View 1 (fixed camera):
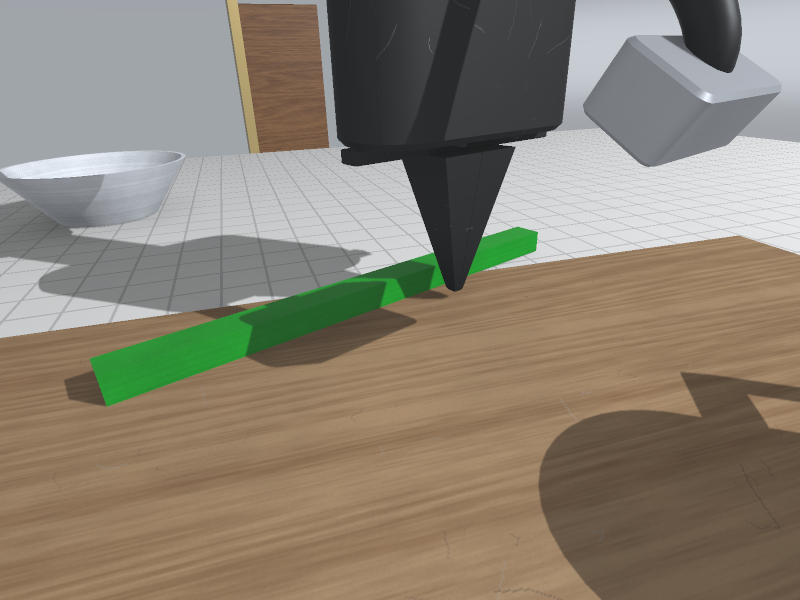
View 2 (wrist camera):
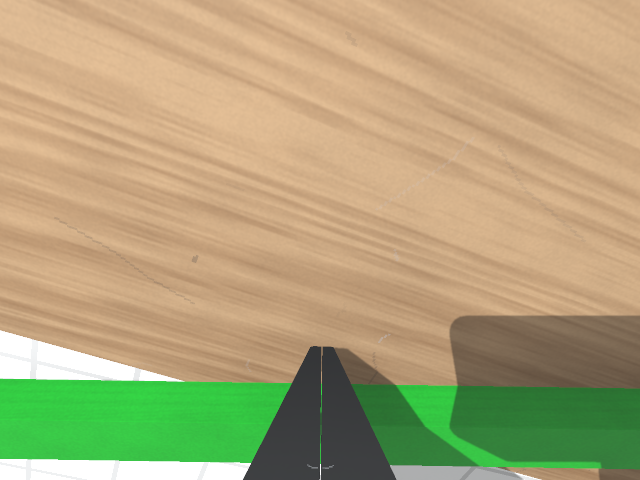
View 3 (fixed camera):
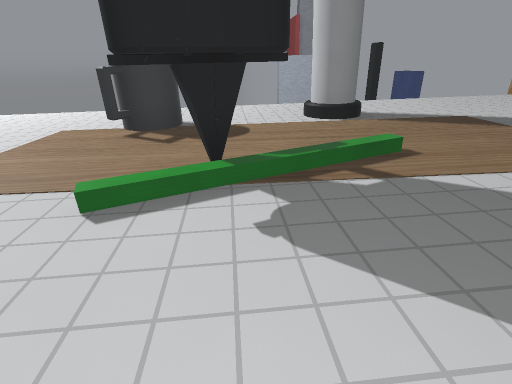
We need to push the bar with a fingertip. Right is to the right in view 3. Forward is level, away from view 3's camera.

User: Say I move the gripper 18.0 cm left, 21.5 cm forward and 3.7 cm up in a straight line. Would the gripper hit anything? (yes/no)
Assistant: yes
